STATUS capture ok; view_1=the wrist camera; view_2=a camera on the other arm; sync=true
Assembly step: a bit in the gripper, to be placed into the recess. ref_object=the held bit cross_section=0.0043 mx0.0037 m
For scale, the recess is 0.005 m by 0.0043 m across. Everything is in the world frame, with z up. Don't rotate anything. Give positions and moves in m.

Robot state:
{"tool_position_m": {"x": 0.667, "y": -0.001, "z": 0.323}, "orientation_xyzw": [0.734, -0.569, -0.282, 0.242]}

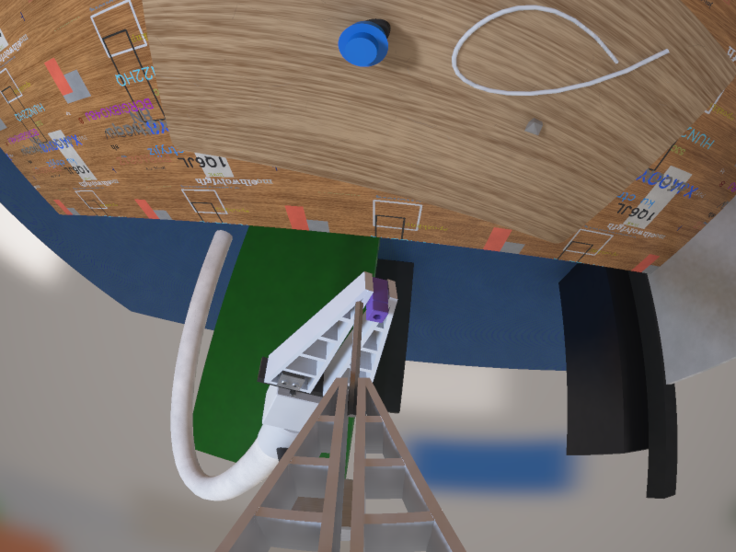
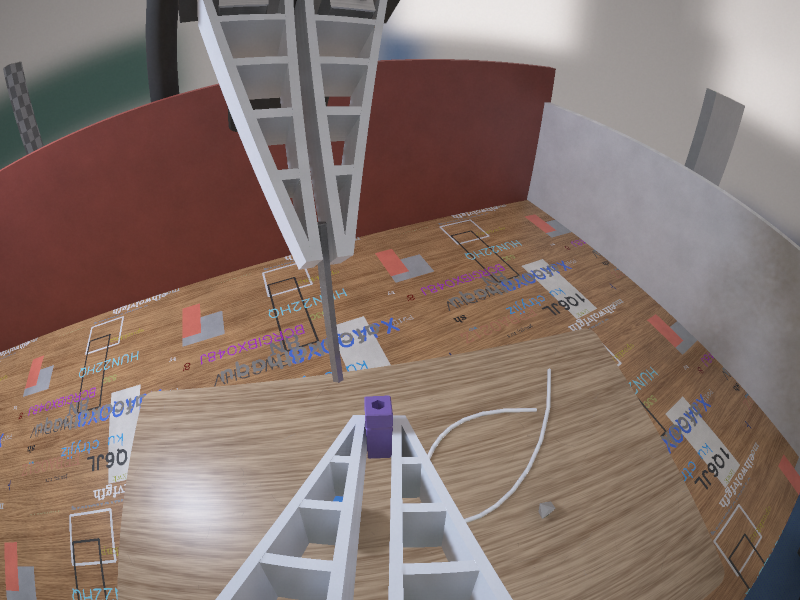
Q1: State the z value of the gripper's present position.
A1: 0.323
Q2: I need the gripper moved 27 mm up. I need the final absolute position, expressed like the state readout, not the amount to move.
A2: {"x": 0.667, "y": -0.001, "z": 0.350}
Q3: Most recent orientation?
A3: [0.734, -0.569, -0.282, 0.242]
